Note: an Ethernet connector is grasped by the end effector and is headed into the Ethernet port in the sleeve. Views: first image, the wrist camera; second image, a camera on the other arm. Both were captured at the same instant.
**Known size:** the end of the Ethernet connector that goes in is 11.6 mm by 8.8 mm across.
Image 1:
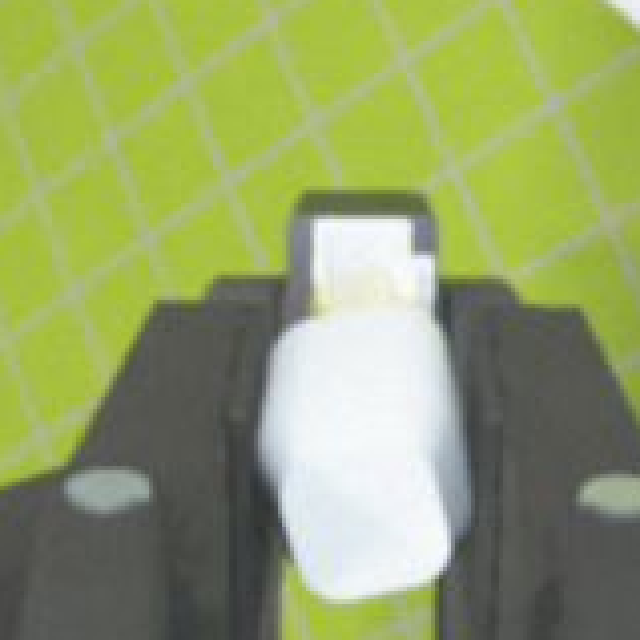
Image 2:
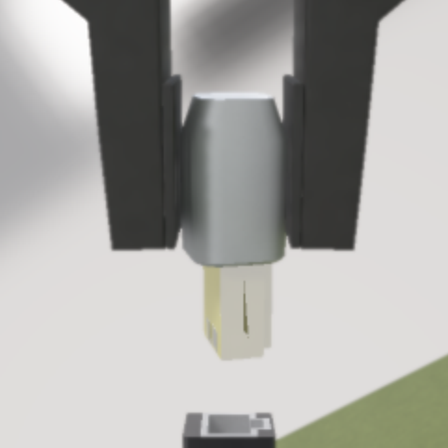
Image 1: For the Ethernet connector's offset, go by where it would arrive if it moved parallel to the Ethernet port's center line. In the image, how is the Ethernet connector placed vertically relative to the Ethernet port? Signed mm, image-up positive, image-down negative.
-1.6 mm
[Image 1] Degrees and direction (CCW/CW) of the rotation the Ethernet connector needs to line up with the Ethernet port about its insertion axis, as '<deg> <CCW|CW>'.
14.1 CW
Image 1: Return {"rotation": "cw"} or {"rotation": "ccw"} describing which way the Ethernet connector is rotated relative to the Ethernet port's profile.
{"rotation": "ccw"}
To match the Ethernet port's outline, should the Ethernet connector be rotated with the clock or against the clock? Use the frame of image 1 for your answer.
with
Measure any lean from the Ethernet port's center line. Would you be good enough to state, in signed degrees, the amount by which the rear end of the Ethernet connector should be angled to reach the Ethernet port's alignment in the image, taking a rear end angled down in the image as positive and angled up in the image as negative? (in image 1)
-11.4°
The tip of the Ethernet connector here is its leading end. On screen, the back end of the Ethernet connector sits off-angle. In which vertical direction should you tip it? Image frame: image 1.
Up
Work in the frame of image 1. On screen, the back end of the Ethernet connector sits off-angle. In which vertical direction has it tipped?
Down
